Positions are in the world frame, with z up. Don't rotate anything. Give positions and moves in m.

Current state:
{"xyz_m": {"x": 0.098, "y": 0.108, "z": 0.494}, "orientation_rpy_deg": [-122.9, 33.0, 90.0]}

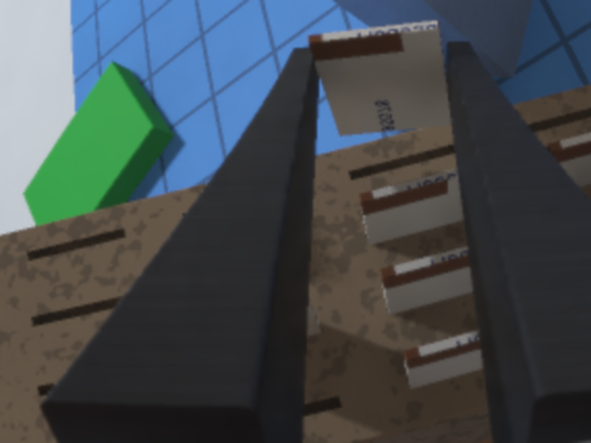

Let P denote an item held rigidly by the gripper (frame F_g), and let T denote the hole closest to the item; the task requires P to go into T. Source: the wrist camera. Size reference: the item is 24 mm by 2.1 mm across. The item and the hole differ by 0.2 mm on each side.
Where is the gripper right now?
{"x": 0.098, "y": 0.108, "z": 0.494}

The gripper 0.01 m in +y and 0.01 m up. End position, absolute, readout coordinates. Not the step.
{"x": 0.098, "y": 0.118, "z": 0.504}
